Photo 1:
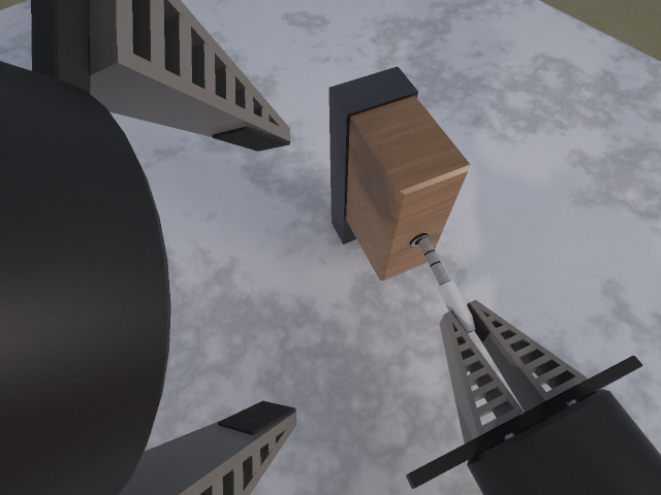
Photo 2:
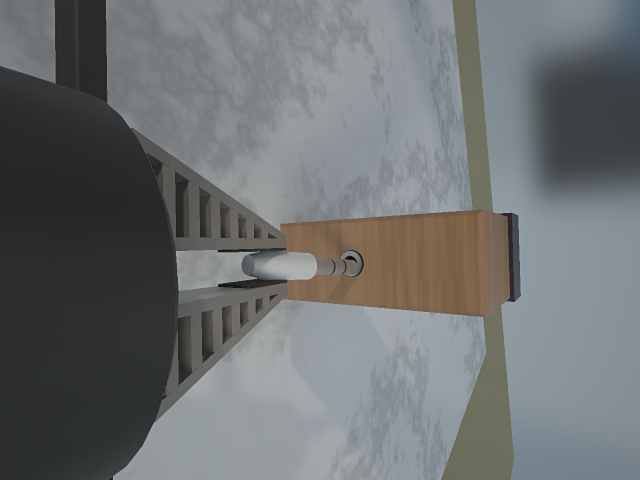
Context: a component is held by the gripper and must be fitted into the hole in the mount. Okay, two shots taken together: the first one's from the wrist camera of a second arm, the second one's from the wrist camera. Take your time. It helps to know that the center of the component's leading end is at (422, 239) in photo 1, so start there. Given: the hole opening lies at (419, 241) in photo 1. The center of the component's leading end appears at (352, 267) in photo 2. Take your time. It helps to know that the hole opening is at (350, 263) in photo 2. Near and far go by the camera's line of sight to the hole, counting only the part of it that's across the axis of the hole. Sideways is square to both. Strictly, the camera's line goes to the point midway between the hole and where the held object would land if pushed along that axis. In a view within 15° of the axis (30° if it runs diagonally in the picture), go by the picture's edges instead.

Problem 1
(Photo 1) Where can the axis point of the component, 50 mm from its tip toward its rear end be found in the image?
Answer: (462, 318)
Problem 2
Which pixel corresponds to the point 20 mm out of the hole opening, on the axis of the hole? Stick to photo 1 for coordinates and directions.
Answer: (437, 268)
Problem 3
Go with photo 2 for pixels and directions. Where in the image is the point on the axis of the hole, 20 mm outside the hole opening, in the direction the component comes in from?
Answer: (324, 266)
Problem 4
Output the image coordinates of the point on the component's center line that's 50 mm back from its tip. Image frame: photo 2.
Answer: (266, 265)
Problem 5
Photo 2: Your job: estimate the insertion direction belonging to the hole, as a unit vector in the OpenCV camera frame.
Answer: [0.58, 0.00, 0.81]
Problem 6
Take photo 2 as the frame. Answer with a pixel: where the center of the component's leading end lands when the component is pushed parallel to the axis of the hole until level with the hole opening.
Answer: (353, 267)
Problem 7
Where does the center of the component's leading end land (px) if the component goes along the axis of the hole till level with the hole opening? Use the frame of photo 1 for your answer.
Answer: (422, 239)
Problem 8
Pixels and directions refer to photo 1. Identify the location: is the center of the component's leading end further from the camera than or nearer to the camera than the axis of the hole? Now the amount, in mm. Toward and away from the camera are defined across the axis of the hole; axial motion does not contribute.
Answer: Nearer, 0.6 mm
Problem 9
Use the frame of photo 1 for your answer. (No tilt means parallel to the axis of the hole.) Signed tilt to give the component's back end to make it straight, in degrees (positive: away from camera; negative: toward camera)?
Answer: -2°
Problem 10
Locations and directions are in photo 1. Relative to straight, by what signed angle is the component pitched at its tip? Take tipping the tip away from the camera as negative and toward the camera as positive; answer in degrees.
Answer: +2°
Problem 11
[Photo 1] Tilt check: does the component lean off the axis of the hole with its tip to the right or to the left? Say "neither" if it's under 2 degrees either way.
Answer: Right
